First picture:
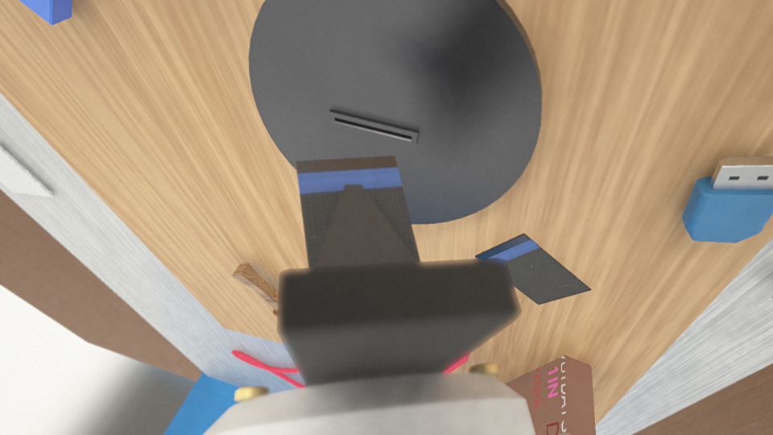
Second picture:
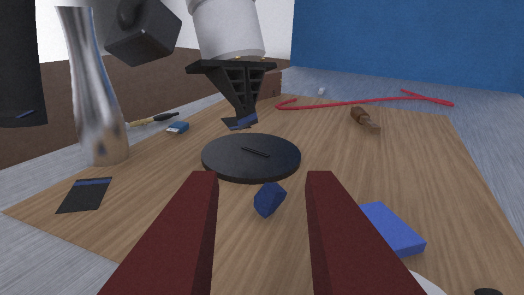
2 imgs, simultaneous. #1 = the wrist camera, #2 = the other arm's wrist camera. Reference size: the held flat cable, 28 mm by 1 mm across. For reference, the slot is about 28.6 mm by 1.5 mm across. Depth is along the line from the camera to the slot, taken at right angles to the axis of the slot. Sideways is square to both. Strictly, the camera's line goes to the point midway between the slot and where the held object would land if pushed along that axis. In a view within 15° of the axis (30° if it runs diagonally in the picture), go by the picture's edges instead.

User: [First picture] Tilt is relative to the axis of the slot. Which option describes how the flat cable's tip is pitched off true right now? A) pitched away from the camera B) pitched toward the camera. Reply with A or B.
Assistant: B

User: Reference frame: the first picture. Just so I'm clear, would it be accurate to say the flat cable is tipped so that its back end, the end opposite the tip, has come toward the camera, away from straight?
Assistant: No

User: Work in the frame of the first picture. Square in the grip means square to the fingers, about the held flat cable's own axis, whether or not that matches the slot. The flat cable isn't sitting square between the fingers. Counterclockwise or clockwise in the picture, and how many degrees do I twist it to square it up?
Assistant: Counterclockwise, 4.4°

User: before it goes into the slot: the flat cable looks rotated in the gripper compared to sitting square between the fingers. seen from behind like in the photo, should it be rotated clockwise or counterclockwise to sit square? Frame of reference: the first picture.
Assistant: counterclockwise

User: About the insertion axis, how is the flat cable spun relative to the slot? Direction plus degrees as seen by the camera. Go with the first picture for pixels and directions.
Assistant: CW 9.3°

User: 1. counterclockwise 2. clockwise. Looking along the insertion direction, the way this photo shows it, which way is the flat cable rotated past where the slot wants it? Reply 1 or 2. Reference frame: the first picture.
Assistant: 2

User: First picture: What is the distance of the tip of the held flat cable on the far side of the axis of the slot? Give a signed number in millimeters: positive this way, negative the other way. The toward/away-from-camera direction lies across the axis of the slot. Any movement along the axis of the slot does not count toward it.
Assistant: -10.0
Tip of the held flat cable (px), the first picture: (346, 159)
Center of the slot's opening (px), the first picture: (372, 129)
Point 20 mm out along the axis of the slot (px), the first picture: (351, 164)
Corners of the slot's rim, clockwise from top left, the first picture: (334, 117), (411, 136), (410, 140), (334, 121)
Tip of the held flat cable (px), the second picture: (248, 126)
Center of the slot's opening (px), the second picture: (255, 150)
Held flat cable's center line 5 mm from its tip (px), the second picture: (247, 121)
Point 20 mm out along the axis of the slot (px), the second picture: (256, 132)
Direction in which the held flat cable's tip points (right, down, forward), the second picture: [0.20, 0.97, -0.10]
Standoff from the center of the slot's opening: 29.2 mm
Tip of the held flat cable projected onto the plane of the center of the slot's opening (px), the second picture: (248, 153)
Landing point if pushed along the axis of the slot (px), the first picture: (379, 105)

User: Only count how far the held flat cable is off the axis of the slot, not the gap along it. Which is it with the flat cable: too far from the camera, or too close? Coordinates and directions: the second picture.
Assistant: Too close to the camera, 6.9 mm.

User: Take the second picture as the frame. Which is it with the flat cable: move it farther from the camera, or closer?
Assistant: Move it farther from the camera, 6.9 mm.
